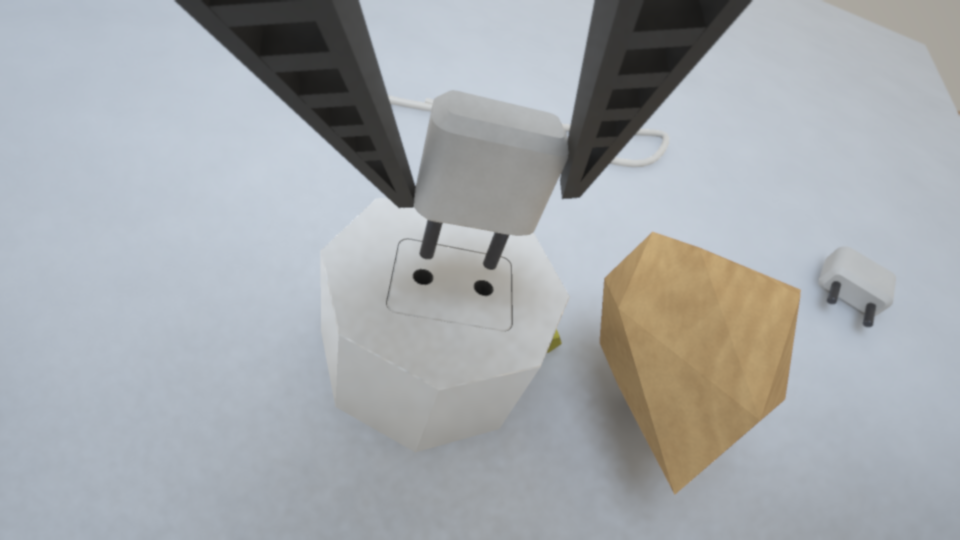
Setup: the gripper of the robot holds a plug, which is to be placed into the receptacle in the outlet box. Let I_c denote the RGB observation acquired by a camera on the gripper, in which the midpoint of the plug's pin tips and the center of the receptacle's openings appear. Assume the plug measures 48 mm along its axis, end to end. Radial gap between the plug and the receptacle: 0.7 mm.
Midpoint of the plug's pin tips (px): (458, 260)
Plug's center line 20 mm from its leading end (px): (475, 208)
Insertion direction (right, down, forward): [-0.24, 0.64, 0.73]

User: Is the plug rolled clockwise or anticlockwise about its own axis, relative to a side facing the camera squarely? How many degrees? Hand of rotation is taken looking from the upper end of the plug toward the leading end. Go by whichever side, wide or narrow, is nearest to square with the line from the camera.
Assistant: 13° anticlockwise

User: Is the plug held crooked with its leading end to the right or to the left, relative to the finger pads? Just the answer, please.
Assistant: Left

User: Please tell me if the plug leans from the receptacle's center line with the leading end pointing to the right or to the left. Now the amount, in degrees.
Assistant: 1° left

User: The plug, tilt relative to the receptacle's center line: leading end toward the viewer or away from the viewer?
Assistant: Toward

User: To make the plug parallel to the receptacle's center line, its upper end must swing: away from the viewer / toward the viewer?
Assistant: Toward
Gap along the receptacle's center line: 9.2 mm
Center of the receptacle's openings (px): (453, 282)
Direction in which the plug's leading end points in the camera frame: [-0.26, 0.68, 0.69]

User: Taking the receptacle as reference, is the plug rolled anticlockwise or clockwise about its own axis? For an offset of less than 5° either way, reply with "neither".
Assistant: neither
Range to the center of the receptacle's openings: 14.8 cm
